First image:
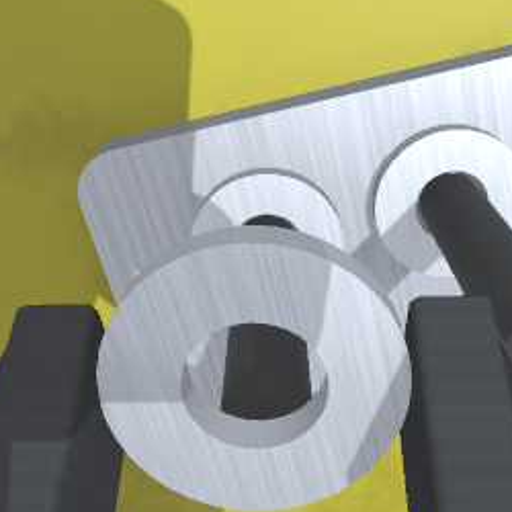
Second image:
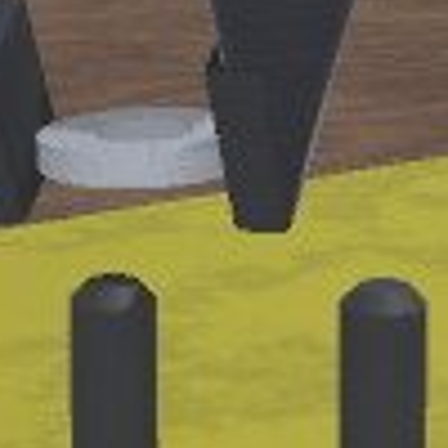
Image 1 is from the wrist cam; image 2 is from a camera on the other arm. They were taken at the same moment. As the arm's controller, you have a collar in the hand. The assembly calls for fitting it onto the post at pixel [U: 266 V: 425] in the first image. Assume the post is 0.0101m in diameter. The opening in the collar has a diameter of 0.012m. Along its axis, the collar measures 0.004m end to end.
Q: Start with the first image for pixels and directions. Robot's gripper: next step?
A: Tilt the collar's rear end 2 degrees right, pivoting on its leading end. Shift the collar 1 mm right and 14 mm away from the camera. Then guide it straight on.

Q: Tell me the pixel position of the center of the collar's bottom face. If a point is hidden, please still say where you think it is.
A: (257, 362)

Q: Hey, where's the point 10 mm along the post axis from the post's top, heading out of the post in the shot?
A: (266, 488)

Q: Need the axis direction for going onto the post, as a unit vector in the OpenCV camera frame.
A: [-0.05, -0.41, 0.91]

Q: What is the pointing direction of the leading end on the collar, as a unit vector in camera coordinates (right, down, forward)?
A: [-0.01, -0.40, 0.91]

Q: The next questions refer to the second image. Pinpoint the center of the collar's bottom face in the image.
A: (145, 163)

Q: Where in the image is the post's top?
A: (112, 281)

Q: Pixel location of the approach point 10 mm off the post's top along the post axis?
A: (110, 196)

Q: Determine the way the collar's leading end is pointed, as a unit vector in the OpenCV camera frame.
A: [0.04, 0.97, 0.25]

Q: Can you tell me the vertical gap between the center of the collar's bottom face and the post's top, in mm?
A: 10 mm

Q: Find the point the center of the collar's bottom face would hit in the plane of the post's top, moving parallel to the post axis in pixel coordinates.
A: (146, 248)

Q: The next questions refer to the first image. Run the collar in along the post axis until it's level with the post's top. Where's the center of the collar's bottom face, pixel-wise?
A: (258, 306)

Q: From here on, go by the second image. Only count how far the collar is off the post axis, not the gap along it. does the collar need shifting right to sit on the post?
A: no

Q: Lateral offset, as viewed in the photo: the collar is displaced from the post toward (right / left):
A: Right

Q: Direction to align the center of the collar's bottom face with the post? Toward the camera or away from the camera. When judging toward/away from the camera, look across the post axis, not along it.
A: toward

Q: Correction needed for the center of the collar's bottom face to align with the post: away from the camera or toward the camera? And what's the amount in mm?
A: toward, 13 mm
